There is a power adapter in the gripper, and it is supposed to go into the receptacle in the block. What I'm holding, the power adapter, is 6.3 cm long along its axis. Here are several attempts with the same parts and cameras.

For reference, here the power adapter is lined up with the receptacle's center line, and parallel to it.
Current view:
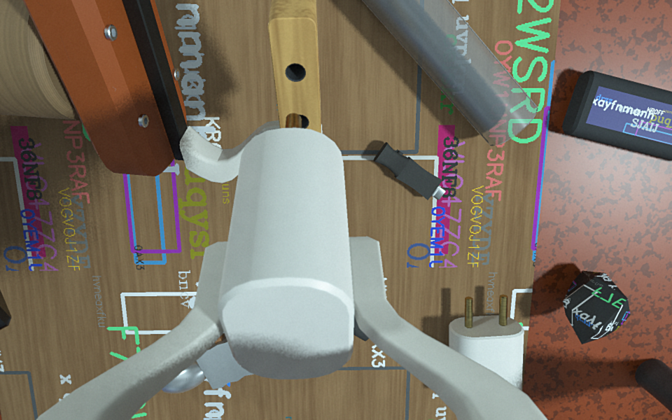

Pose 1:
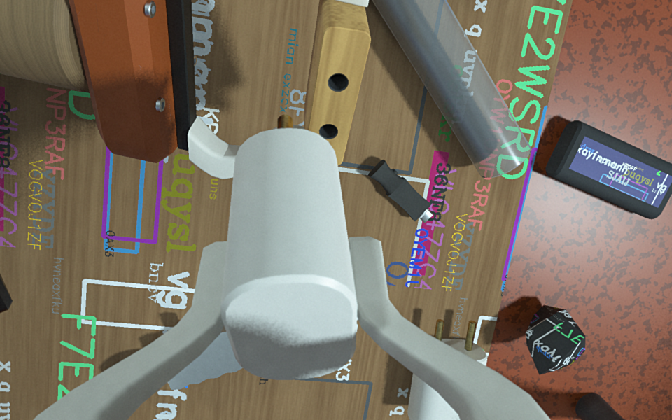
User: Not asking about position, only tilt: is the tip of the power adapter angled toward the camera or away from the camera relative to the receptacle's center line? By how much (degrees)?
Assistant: away, 0.5 degrees
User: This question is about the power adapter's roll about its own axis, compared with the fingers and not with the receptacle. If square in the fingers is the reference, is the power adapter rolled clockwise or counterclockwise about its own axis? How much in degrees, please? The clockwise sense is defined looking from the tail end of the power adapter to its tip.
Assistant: 0.0 degrees
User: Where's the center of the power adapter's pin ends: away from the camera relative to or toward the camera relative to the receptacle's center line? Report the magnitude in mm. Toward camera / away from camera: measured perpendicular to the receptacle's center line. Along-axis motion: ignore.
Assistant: toward, 0.4 mm
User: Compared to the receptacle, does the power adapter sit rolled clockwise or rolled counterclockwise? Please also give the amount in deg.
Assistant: counterclockwise, 10.5 degrees
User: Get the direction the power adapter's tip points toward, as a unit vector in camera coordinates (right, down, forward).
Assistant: [-0.09, -0.71, 0.70]
